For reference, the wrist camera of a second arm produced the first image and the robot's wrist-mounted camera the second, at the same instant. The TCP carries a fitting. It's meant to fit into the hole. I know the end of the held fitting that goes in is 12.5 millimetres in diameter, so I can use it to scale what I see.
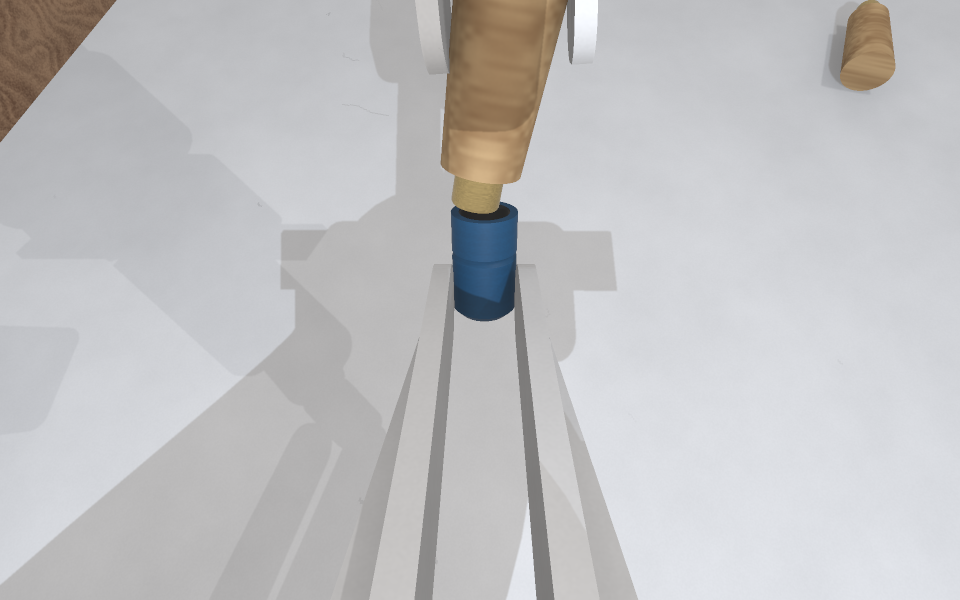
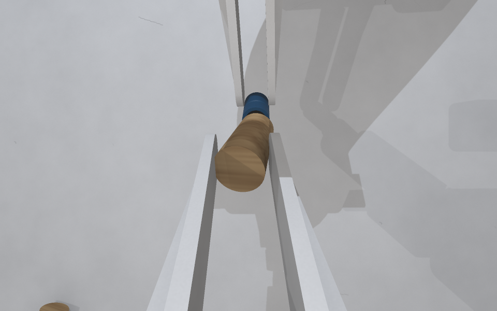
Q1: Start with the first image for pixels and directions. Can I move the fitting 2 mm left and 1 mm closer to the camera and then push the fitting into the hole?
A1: No. That move goes the wrong way. Swing the fitting's rear end 10 degrees left, pivoting on its tip. Shift the fitting 2 mm right and 1 mm closer to the camera. Then slide it straight in.
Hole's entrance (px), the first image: [484, 211]
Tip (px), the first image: [474, 204]
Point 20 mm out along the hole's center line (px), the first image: [484, 132]
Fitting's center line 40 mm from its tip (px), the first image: [503, 36]
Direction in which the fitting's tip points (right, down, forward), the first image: [-0.17, 0.85, 0.51]
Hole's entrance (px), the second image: [255, 120]
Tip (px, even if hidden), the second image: [259, 122]
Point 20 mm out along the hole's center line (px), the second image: [255, 135]
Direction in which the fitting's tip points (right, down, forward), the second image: [0.21, -0.50, 0.84]
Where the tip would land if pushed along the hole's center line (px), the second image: [259, 121]
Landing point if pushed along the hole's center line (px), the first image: [474, 209]
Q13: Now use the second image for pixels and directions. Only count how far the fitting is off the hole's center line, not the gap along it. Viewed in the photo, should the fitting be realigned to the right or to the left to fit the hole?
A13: Left
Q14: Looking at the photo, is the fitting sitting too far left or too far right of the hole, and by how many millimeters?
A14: Too far right, 3 mm
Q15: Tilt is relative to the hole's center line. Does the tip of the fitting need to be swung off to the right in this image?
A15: No.
